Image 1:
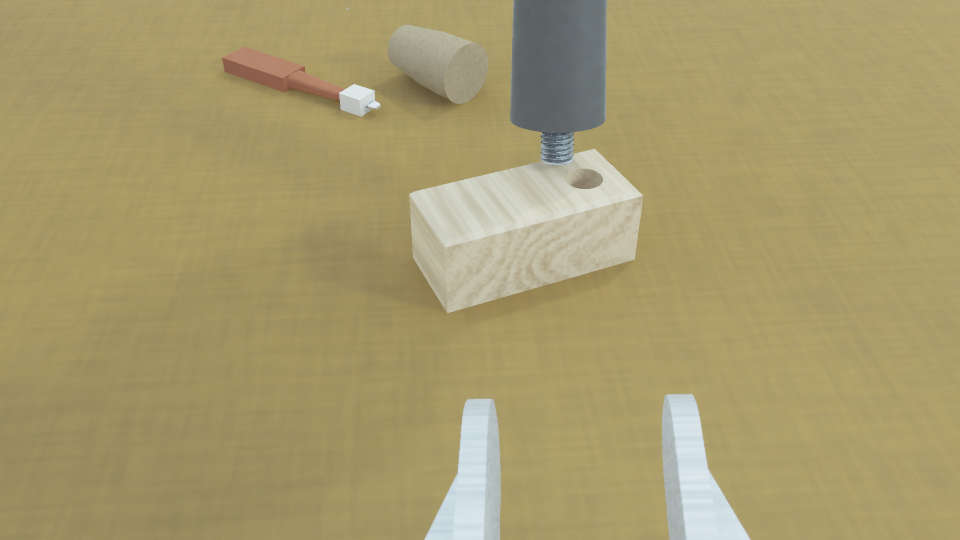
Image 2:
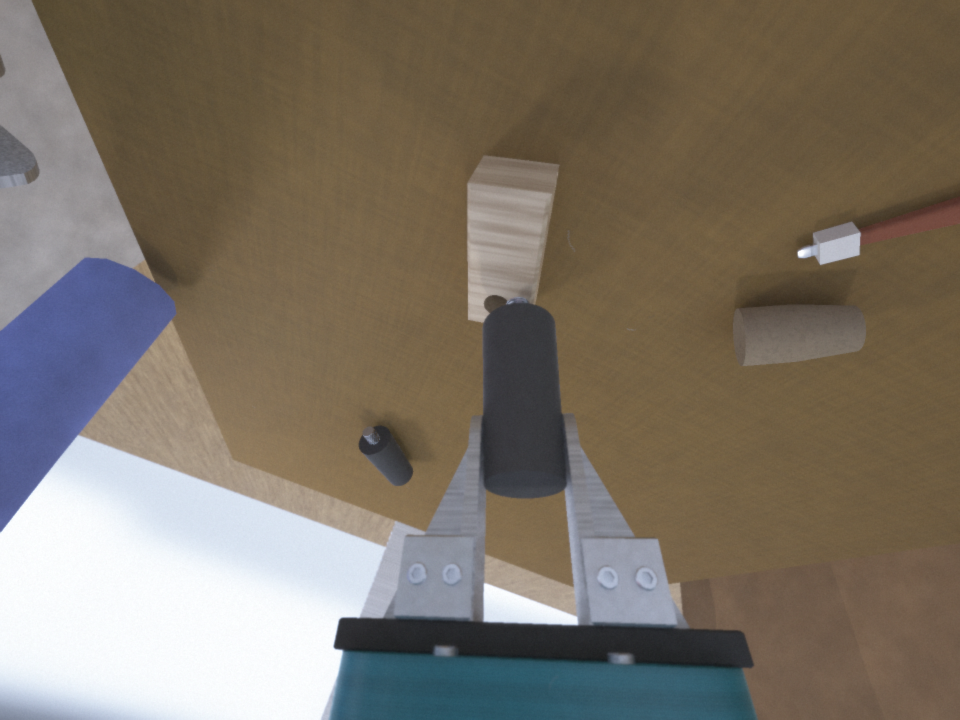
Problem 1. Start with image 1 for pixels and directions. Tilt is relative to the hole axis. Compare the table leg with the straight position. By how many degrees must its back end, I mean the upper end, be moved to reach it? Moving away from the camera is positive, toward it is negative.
-12°

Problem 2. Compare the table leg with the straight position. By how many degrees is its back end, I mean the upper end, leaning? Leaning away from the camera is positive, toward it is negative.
+12°

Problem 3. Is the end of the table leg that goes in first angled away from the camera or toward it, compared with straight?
toward

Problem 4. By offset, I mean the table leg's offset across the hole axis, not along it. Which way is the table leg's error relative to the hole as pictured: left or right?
Left

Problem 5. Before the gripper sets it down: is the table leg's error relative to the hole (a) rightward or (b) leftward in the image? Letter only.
b

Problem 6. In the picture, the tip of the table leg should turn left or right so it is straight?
left

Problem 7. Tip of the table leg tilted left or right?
Right

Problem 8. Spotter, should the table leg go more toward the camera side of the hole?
Yes
